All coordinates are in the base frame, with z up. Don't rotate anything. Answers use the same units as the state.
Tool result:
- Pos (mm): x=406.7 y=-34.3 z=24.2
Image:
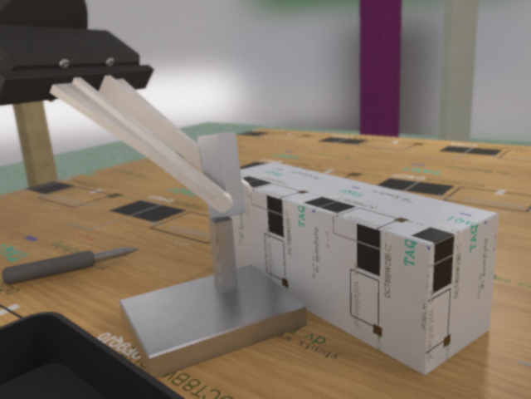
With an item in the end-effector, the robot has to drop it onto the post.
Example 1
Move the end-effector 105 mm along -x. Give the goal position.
x=301.7 y=-34.3 z=24.2
